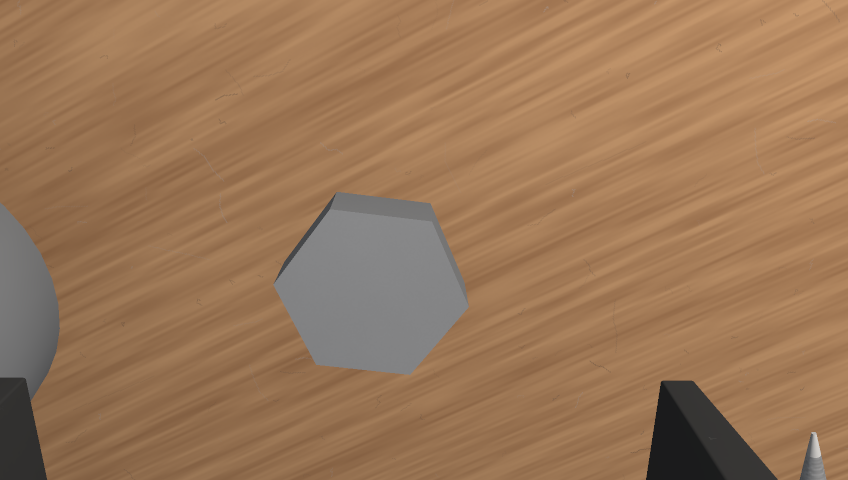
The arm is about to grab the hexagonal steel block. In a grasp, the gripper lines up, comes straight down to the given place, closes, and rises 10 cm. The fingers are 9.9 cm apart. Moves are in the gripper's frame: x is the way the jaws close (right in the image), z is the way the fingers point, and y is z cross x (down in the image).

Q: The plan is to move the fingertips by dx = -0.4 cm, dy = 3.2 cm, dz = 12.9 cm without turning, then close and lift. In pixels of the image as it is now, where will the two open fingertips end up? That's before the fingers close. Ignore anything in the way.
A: (232, 290) and (509, 292)

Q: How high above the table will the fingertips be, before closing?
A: 1.0 cm

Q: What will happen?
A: It's held firmly, and lifts cleanly.
